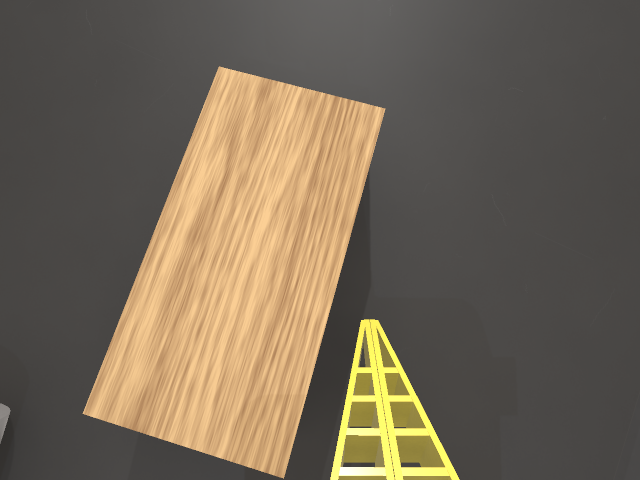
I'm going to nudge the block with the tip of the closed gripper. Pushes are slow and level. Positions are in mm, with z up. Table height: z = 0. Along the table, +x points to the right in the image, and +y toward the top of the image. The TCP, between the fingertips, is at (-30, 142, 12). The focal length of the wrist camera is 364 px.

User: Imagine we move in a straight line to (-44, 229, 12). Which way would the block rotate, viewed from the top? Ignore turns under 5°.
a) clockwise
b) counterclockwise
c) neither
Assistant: b

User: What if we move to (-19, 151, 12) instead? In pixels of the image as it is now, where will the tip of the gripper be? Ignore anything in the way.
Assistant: (395, 303)

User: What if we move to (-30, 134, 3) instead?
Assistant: (366, 346)

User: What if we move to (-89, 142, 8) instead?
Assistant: (220, 327)

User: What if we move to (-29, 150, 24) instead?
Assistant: (375, 306)
